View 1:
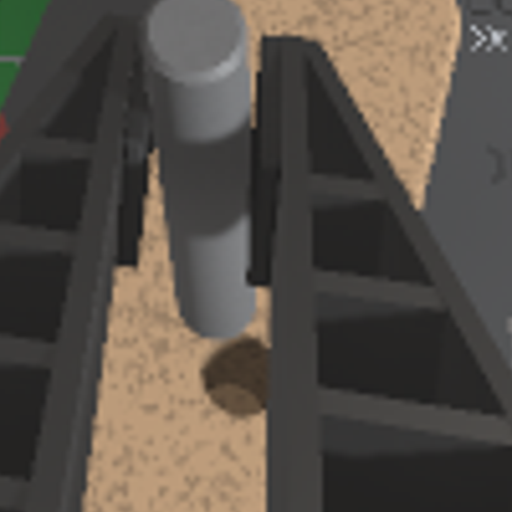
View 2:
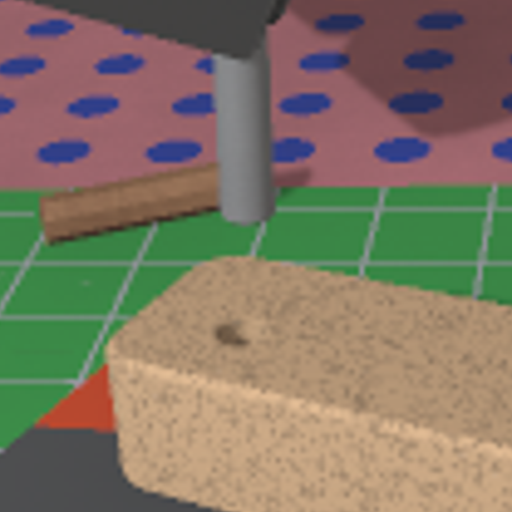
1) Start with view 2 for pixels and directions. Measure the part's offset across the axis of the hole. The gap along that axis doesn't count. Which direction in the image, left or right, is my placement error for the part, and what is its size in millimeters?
Right, 2.7 mm
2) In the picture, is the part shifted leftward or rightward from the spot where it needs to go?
It's shifted rightward.
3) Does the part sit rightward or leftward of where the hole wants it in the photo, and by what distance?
Rightward, 2.7 mm
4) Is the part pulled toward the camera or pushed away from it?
pushed
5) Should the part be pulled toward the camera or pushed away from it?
pulled
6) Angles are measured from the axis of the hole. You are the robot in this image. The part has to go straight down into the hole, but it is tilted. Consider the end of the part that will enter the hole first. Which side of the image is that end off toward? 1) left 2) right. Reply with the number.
1
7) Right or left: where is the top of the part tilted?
right
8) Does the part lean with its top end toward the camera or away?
away
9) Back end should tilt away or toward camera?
toward
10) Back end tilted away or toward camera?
away
